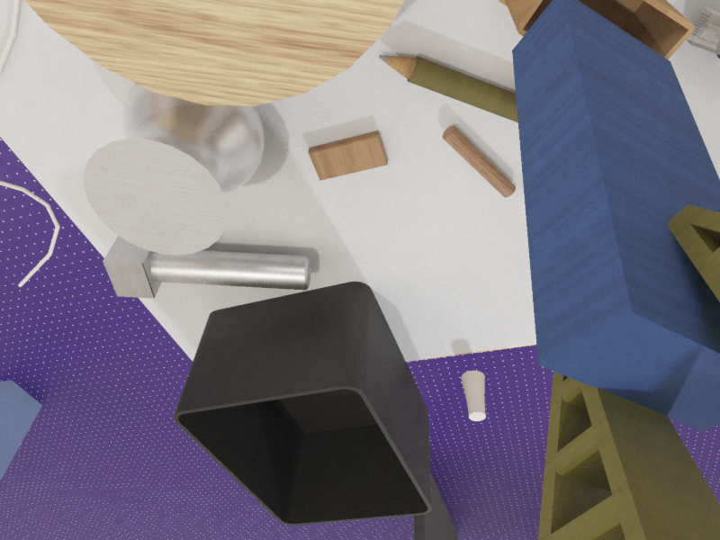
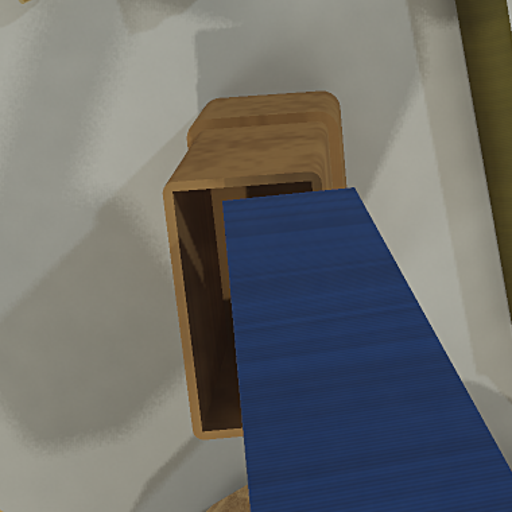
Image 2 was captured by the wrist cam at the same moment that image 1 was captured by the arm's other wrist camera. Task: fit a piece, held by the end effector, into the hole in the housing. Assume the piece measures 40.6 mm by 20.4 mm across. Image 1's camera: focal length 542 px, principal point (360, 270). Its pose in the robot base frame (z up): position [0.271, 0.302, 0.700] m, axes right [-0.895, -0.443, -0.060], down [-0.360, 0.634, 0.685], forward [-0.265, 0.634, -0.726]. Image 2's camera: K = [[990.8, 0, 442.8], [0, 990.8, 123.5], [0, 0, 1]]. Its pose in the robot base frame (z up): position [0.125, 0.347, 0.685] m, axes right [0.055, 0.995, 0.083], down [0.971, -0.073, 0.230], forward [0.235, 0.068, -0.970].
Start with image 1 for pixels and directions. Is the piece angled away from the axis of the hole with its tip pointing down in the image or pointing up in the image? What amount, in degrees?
up, 8°

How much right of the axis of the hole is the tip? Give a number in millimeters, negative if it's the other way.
-3.3

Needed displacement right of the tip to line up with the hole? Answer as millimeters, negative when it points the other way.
3.3

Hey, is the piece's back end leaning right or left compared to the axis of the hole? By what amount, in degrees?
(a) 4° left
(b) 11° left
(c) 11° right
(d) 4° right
a

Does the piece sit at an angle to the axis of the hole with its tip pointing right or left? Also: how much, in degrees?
right, 4°

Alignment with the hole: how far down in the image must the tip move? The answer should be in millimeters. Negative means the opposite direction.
-6.3

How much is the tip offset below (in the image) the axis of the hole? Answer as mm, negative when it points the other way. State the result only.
6.3

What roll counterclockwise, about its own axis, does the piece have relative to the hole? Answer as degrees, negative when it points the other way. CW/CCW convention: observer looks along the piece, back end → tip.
-1

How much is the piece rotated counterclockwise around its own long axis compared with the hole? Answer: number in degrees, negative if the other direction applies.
-1

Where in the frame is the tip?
(590, 55)

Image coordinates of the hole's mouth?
(605, 29)

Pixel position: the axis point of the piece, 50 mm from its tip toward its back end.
(618, 167)

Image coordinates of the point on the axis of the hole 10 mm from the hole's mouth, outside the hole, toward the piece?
(614, 42)

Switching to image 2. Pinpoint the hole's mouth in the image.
(255, 309)

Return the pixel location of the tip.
(298, 315)

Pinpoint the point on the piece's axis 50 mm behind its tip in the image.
(343, 494)

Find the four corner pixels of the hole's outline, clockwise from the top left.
(172, 191), (311, 180), (333, 419), (202, 431)

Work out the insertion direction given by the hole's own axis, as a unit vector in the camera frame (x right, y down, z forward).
[-0.08, -0.23, 0.97]

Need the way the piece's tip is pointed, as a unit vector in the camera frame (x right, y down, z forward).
[-0.24, -0.22, 0.95]

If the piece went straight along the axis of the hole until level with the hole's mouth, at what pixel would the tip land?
(299, 306)

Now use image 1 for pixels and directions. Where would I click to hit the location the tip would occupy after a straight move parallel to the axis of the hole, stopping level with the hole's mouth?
(587, 51)

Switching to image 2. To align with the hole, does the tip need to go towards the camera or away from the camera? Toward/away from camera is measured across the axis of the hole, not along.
away

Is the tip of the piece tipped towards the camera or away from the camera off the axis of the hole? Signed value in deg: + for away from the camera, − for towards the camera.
2
